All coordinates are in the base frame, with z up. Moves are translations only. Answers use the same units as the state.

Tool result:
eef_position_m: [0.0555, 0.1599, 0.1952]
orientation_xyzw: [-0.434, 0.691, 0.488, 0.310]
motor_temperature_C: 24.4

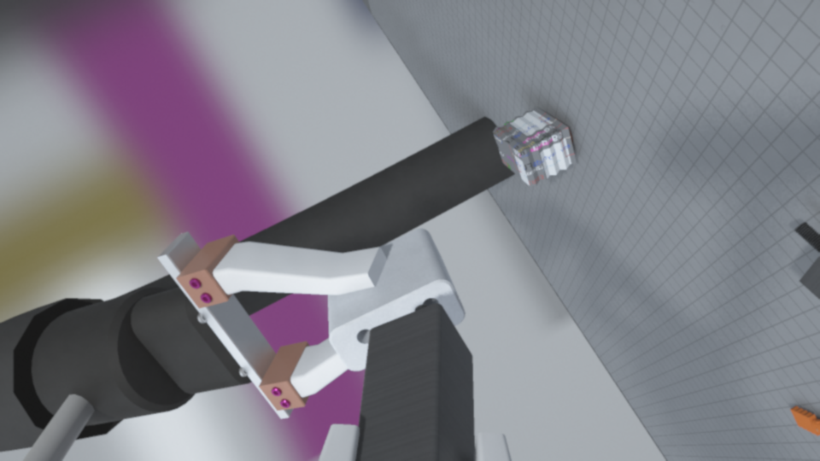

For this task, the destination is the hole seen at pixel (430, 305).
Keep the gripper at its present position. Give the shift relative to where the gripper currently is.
[0.0000, 0.0000, 0.0000]
